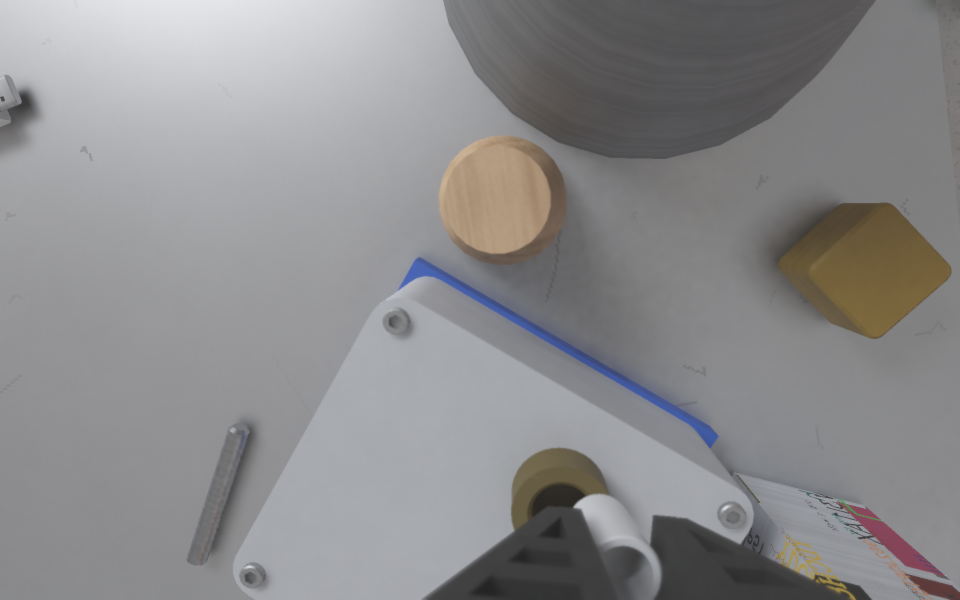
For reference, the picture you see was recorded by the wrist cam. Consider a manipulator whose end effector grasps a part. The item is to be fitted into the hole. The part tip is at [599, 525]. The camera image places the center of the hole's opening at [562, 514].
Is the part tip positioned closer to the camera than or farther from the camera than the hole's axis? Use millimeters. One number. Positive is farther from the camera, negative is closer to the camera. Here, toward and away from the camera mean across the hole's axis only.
-5.1
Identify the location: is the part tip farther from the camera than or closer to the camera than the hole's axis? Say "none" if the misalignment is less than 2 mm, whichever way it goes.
closer
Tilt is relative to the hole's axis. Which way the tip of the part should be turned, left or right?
It should be turned to the right.
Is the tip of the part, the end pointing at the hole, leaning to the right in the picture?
No
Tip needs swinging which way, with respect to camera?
Toward the camera.
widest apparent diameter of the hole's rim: 61 px
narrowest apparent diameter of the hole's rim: 57 px
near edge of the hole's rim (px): [556, 486]
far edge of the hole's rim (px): [567, 542]
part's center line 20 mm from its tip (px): [620, 568]
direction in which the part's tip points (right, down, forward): [0.04, 0.05, 1.00]
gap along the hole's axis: 15.6 mm
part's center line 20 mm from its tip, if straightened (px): [616, 596]
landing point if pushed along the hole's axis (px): [589, 486]
